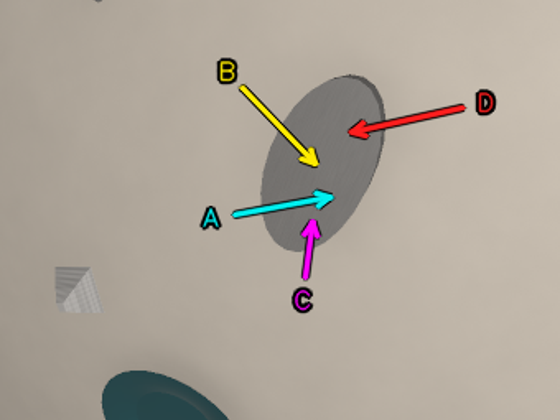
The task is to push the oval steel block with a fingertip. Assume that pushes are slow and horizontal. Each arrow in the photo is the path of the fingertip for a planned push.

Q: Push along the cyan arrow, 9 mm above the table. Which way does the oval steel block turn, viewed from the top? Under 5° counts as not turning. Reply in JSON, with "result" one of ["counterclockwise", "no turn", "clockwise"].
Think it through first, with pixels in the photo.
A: The push goes from (234, 214) to (330, 197).
In the photo, it goes mostly right.
The center of mass is at (320, 165).
The push's line passes below the center of mass.
Pushing right, below the center of mass, turns it counterclockwise.
Answer: {"result": "counterclockwise"}
